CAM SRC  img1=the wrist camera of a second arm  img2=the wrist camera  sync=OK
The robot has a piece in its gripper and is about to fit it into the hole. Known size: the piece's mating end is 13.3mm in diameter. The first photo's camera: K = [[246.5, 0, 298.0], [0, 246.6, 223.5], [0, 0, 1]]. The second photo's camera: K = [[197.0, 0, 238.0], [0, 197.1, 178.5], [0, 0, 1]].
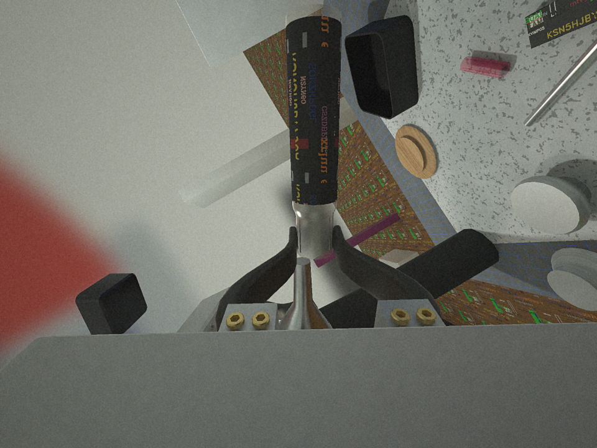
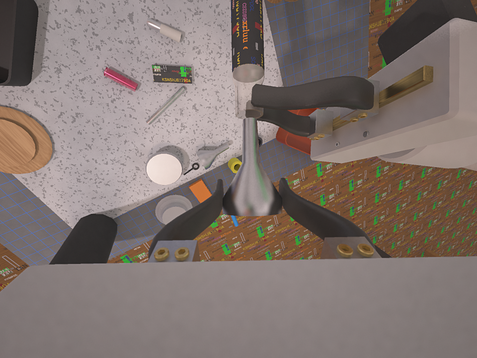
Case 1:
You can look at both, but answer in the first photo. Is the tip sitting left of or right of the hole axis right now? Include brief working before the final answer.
Tip at (302, 260), hole at (314, 251)
Gap along the axis ≈ 7.3 mm
Pushed straight in, it lands at (301, 250)
Its miss has a component of 13.0 px left
Scale that way ≈ 1.61 px/mm
Offset = 13.0 / 1.61 = 8.1 mm
Answer: Left
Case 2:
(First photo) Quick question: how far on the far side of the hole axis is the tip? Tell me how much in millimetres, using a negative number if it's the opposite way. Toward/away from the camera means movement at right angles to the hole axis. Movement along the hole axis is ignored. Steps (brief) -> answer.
The first photo: tip at (302, 260), hole at (314, 251)
The second photo: tip at (249, 120), hole at (249, 114)
Let g be the gap along the axis, d the offset away from the first photo's camera, and s the offset to the right in the first photo
s ≈ -8.1 mm
In the first photo it looks 6.2 mm out along the axis: 0.9 g - 0.44 d - 0.01 s = 6.2
In the second photo it looks 0.3 mm across the axis (right is positive): -0.99 d - 0.16 s = 0.3
Solving: g = 7.3 mm, d = 1.0 mm
Answer: 1.0
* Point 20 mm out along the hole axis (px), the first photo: (314, 279)
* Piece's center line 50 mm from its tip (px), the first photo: (303, 324)
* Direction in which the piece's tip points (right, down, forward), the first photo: [-0.03, -0.94, -0.34]
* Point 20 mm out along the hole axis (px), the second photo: (249, 139)
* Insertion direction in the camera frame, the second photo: [-0.02, -1.00, 0.05]
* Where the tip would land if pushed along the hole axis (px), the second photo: (249, 110)
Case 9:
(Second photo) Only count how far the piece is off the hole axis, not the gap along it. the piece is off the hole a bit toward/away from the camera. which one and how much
toward, 8.2 mm
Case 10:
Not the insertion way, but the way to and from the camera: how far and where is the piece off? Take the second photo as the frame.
8.2 mm too close to the camera
